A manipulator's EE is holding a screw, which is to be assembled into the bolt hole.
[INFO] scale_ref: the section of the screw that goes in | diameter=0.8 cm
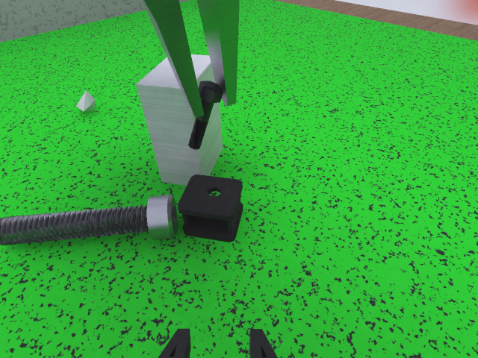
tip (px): (194, 146)
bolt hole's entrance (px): (214, 190)
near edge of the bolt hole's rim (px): (215, 195)
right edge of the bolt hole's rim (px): (220, 189)
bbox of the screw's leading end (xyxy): [188, 143, 199, 149]
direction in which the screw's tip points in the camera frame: [-0.33, 0.77, 0.55]
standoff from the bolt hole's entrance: 35.8 mm
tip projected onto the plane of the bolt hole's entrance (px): (200, 186)
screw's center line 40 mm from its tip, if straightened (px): (185, 87)
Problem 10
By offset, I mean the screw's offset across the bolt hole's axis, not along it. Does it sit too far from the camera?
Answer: Yes.
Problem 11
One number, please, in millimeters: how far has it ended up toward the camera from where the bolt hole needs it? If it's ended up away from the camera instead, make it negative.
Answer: -5.9 mm
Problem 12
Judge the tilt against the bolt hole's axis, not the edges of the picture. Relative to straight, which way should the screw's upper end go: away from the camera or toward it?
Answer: Its upper end should go toward the camera.
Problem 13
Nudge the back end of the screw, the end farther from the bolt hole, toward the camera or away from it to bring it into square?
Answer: Toward the camera
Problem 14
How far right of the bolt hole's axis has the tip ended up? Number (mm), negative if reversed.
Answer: -9.5
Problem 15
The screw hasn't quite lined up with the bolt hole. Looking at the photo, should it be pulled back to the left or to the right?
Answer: It should be pulled back to the right.
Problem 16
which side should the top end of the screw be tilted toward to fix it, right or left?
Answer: left
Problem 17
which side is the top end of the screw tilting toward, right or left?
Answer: right
